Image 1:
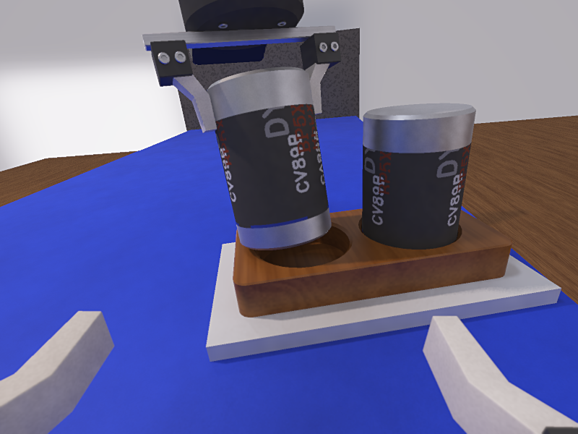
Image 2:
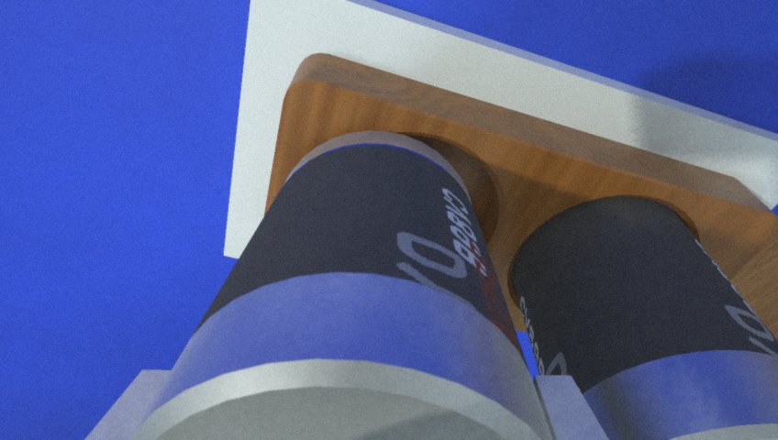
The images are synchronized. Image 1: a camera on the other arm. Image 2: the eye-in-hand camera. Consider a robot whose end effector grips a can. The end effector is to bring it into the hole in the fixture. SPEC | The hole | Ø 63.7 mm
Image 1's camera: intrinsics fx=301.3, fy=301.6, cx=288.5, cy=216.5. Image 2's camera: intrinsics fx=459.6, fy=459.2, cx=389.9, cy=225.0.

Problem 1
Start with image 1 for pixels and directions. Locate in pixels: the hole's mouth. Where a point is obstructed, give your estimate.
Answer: (302, 239)

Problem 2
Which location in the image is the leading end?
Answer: (286, 233)

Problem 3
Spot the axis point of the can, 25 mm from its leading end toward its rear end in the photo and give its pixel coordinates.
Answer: (279, 198)

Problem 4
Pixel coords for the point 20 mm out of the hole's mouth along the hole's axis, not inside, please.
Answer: (300, 213)

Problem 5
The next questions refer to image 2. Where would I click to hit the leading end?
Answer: (375, 223)

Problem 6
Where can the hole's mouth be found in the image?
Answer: (405, 222)

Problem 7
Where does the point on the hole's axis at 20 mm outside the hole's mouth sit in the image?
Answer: (406, 262)

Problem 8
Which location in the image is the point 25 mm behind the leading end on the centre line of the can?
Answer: (371, 263)

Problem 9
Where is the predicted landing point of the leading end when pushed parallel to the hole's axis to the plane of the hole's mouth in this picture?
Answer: (376, 212)

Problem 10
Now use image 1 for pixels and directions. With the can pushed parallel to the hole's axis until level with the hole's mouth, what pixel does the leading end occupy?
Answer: (286, 241)

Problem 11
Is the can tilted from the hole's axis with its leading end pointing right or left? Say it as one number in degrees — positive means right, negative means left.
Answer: 5

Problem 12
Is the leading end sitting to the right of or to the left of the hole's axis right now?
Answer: Left

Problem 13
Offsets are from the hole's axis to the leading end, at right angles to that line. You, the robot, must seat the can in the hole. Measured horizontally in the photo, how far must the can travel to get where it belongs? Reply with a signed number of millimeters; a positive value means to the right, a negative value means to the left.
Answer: +11 mm

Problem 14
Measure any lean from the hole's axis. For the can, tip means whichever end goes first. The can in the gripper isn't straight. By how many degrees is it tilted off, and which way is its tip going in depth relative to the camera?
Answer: 10°, tip toward the camera

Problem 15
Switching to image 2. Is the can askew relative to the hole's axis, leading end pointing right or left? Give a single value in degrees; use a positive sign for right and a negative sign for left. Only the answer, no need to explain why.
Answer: 1
